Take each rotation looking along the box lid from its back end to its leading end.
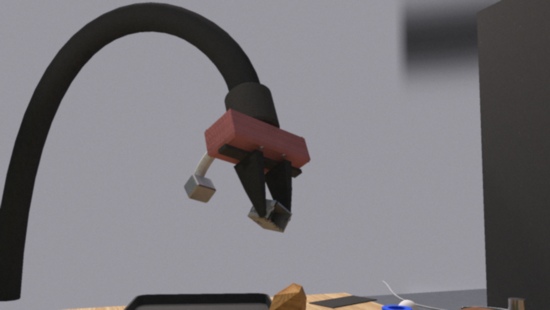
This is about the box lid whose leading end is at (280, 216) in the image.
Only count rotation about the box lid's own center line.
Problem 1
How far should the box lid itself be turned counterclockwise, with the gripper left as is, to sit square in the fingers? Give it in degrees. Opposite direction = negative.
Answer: -20
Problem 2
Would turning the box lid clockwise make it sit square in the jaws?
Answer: yes
